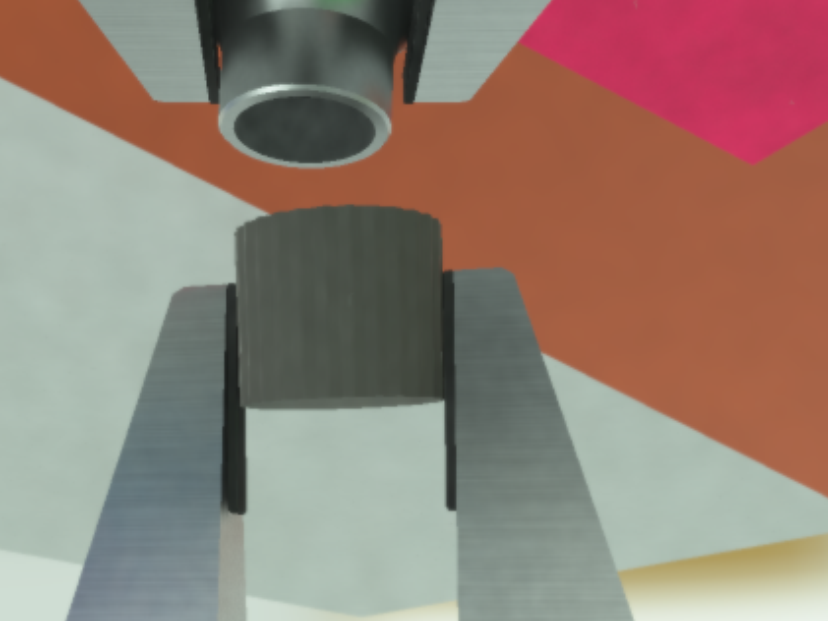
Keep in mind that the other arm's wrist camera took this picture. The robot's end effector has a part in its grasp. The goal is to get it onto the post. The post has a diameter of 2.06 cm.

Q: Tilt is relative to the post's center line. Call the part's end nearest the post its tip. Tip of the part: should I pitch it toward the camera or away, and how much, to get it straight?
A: Away, 8°
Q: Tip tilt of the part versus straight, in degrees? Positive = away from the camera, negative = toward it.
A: -8°
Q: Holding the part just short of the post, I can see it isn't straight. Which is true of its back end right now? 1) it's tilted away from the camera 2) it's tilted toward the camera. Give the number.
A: 1
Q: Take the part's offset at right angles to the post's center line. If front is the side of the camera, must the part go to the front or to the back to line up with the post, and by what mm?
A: To the front, 3.1 mm.
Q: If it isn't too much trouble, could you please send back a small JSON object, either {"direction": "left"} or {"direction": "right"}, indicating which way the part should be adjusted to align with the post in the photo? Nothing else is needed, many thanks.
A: {"direction": "left"}
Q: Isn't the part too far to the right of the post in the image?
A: Yes
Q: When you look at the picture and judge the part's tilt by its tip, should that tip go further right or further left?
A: The tip should go further right.
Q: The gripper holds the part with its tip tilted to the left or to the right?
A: The tip is tilted to the left.
